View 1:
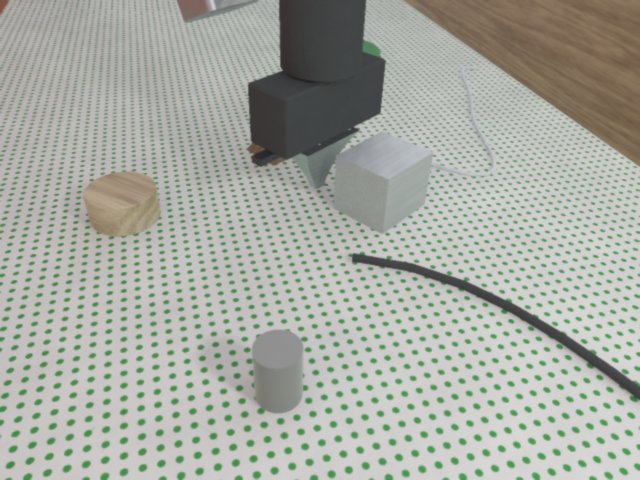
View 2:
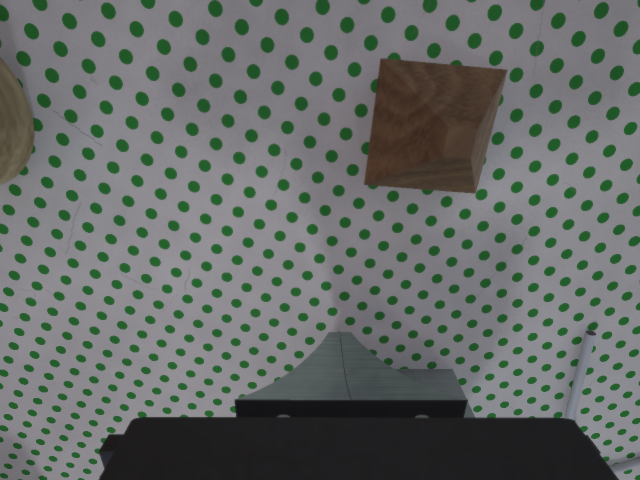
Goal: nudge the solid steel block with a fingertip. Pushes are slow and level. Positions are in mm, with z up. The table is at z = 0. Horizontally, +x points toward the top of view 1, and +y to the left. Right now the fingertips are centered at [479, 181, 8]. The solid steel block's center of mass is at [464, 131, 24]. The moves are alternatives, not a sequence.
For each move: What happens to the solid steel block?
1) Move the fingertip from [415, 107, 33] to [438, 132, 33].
It slides, and turns clockwise by about 10° (seen from above).
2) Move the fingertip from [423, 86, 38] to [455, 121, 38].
It slides along with almost no turn.
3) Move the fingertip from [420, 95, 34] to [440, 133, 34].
It slides, and turns clockwise by about 15° (seen from above).
